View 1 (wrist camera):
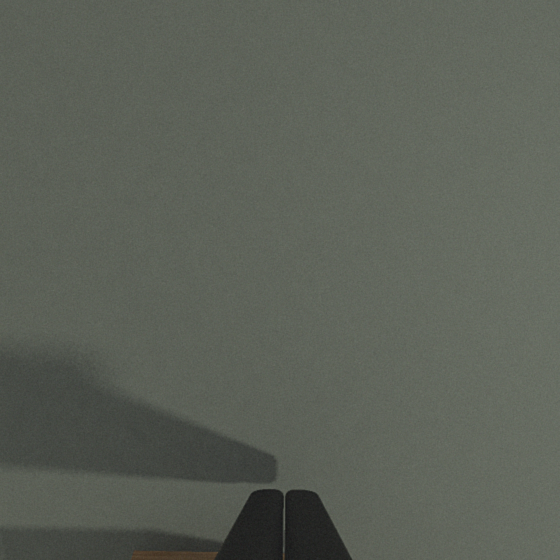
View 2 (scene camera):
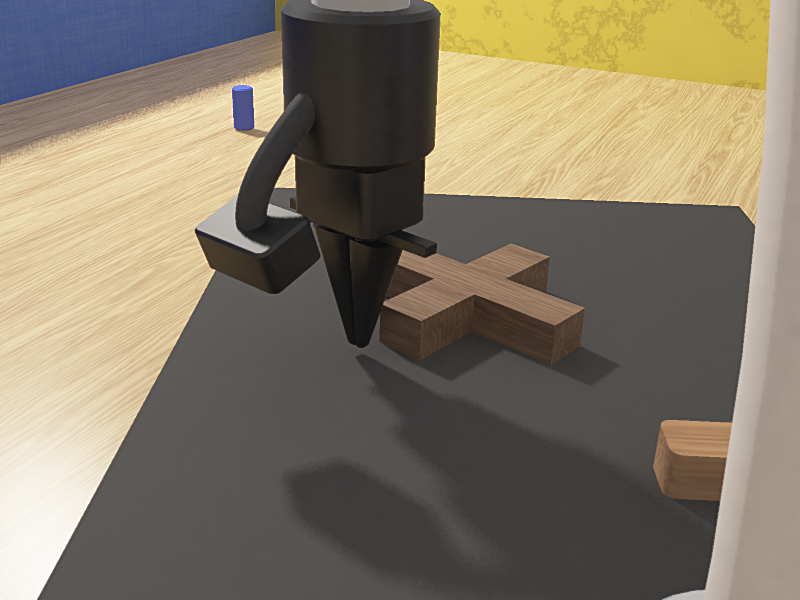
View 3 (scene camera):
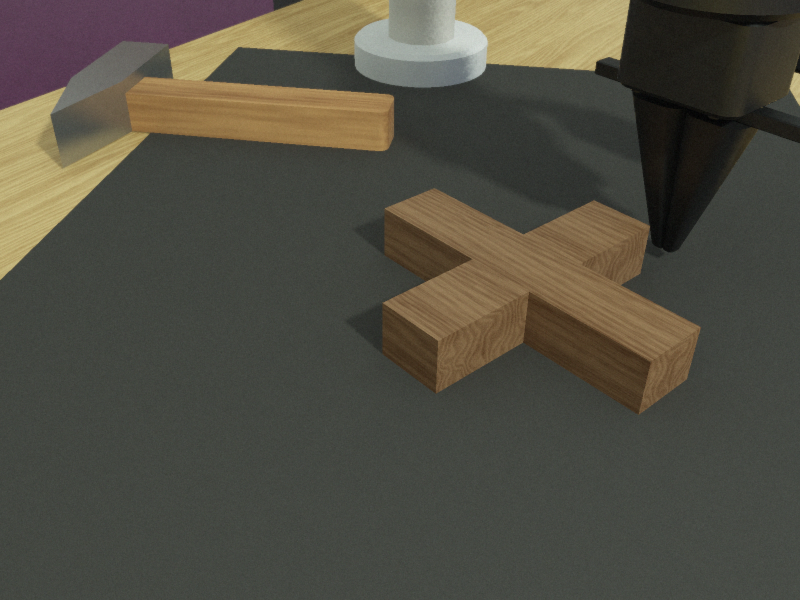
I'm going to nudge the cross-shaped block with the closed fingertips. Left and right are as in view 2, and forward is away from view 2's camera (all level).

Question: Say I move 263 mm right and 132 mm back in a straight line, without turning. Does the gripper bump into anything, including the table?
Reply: Yes
